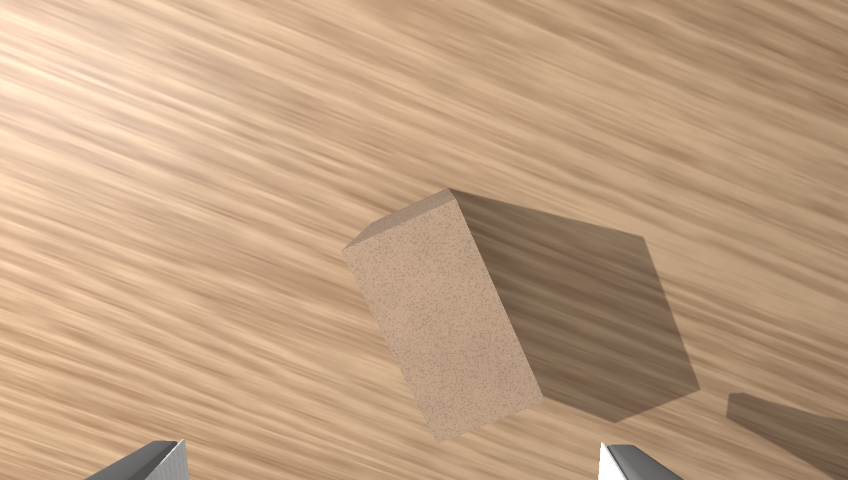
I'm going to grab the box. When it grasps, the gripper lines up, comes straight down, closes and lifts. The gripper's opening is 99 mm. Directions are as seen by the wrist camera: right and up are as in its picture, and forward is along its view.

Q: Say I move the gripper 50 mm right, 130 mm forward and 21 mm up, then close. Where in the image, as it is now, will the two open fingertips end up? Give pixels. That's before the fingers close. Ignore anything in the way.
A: (410, 301) and (590, 301)

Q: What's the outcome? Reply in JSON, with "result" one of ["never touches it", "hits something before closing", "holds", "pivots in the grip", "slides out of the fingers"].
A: {"result": "hits something before closing"}

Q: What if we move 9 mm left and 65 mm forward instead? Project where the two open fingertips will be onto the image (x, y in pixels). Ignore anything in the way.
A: (257, 377) and (506, 379)

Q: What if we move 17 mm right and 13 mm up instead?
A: (259, 411) and (671, 414)
